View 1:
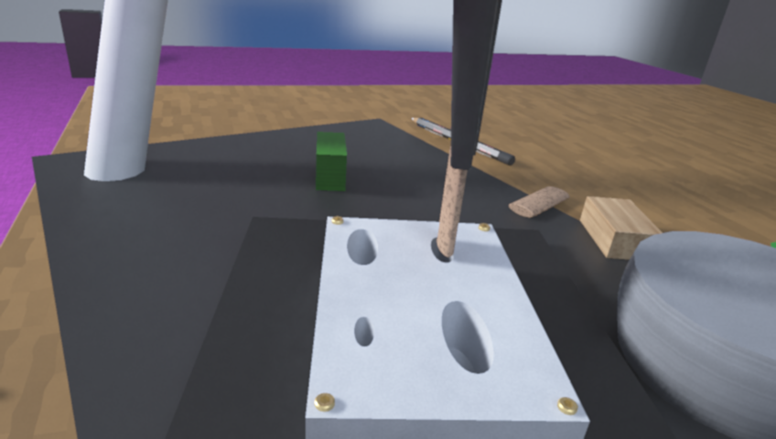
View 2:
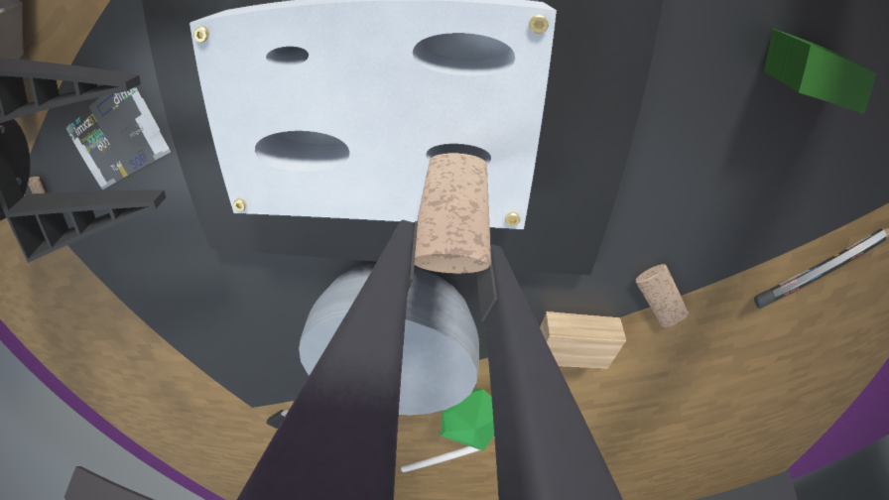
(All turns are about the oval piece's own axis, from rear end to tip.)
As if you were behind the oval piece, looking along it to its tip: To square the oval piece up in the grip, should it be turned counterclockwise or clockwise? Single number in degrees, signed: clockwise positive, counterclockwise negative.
17
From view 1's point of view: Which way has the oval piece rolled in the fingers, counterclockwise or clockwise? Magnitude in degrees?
17° counterclockwise
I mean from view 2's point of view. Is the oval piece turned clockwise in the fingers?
No
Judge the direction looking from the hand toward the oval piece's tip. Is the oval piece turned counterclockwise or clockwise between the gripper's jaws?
Counterclockwise
